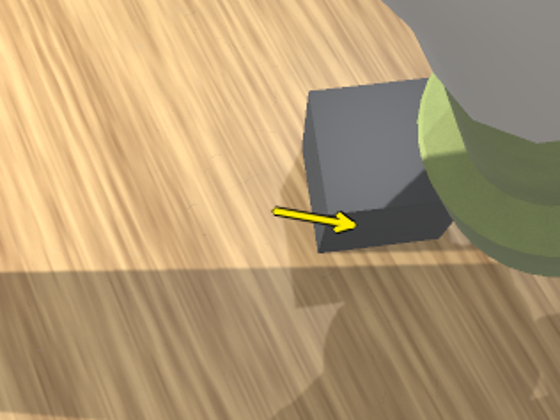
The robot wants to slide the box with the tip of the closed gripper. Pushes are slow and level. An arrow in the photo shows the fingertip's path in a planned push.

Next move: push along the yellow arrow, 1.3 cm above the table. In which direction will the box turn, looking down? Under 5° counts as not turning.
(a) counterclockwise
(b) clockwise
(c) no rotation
a
